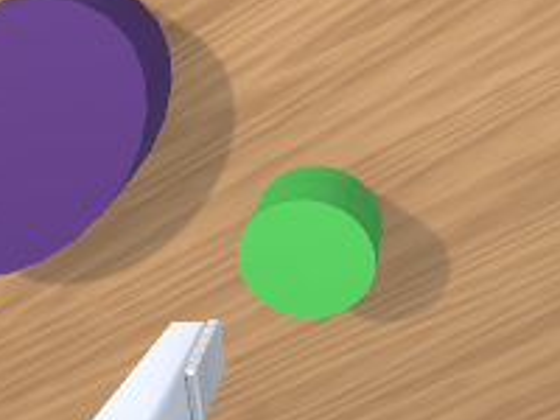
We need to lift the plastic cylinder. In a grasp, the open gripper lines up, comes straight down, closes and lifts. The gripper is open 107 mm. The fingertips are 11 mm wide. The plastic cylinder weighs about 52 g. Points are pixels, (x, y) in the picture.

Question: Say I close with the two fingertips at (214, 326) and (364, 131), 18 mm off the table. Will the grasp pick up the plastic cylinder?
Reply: Yes.
